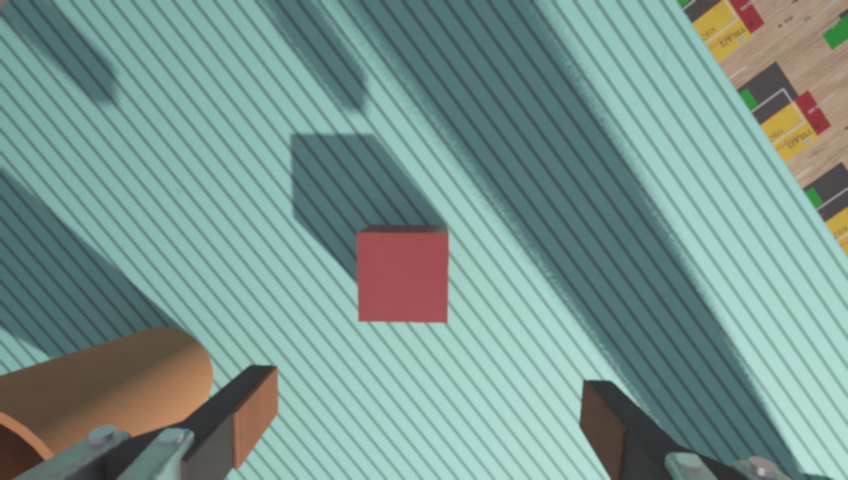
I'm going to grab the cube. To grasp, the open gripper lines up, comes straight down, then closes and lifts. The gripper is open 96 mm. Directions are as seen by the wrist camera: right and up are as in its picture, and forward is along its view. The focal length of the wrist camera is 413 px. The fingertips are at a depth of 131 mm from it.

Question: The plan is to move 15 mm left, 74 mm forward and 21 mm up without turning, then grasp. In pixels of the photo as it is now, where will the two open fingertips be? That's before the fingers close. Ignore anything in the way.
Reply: (301, 293) and (494, 300)

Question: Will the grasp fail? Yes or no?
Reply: No
